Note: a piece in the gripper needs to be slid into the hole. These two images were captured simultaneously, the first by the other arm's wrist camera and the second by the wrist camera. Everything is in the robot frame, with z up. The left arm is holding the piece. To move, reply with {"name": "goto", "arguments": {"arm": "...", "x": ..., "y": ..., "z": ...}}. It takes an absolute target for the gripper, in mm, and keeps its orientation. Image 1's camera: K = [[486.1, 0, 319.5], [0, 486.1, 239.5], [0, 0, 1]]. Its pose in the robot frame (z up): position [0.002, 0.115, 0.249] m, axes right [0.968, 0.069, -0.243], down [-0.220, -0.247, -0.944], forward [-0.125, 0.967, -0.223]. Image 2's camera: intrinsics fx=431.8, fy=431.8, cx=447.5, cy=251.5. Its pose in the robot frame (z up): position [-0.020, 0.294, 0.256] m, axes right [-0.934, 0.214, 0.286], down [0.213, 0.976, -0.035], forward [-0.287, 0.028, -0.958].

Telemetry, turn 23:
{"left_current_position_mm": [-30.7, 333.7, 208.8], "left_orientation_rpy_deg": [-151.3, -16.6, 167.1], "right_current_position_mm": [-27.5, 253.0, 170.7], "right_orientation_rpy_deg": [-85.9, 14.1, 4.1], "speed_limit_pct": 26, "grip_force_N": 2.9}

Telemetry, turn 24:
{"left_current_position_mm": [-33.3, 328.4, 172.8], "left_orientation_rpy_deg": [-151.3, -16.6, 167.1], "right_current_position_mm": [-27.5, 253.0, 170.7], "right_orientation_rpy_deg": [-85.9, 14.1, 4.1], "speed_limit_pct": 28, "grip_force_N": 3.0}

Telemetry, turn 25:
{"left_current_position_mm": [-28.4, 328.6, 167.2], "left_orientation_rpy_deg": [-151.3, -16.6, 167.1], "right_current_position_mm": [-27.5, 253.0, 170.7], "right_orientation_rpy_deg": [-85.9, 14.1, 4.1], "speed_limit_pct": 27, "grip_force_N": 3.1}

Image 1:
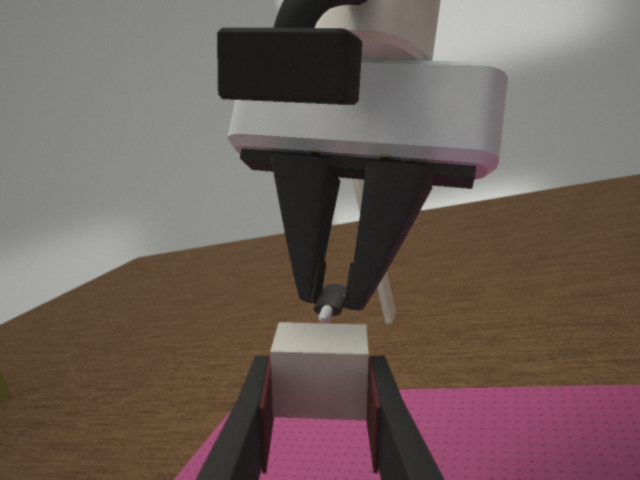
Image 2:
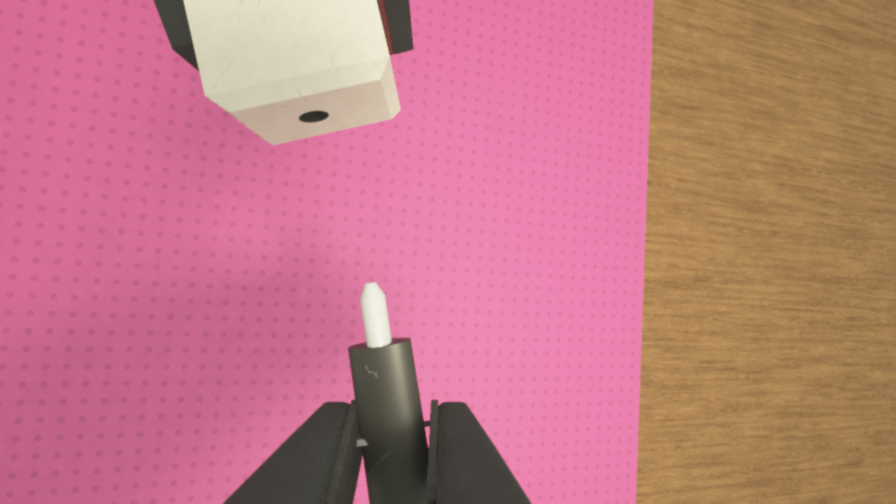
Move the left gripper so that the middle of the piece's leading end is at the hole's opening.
{"name": "goto", "arguments": {"arm": "left", "x": -24.9, "y": 296.8, "z": 169.2}}
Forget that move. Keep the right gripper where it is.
{"name": "goto", "arguments": {"arm": "right", "x": -27.5, "y": 253.0, "z": 170.7}}
